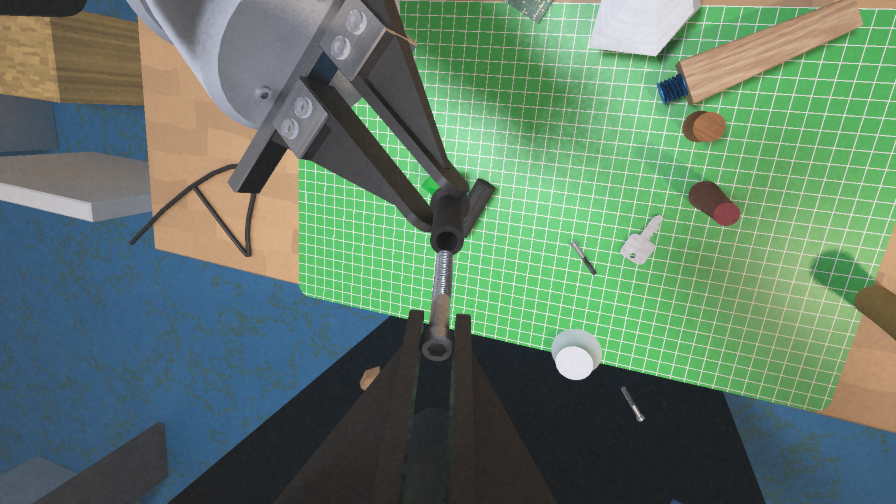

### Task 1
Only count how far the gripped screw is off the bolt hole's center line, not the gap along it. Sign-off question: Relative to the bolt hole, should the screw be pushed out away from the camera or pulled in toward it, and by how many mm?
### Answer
In toward the camera, 3 mm

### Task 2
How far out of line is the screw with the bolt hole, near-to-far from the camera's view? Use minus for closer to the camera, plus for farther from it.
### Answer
+3 mm

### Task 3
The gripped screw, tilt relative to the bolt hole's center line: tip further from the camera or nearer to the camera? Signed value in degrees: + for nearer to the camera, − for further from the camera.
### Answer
5

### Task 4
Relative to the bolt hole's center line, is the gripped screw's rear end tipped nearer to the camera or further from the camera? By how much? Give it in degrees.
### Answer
further, 5°

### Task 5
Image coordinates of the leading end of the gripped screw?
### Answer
(445, 256)

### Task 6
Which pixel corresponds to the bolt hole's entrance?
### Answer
(446, 241)

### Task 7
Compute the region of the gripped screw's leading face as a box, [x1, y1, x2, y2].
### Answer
[436, 249, 453, 263]

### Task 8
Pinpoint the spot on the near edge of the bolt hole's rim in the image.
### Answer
(447, 231)

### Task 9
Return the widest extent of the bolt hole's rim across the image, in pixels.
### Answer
22 px

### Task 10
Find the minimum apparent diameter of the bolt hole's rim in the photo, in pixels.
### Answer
19 px

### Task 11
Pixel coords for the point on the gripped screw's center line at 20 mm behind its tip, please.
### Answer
(440, 312)

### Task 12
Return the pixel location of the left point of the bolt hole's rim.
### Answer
(436, 240)

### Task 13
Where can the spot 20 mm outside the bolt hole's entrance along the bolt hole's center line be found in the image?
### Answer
(442, 286)

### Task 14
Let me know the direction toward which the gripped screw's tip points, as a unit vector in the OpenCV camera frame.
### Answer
[0.04, -0.54, 0.84]

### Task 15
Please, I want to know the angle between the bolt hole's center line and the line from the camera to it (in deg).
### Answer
26°

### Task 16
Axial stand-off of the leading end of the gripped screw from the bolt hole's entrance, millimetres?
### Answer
2 mm

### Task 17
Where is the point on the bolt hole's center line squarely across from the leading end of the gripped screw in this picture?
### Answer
(446, 244)

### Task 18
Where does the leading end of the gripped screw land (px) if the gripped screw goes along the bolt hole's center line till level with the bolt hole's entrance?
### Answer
(445, 253)

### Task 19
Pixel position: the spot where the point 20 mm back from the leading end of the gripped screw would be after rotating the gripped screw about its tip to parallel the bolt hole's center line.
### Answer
(440, 305)
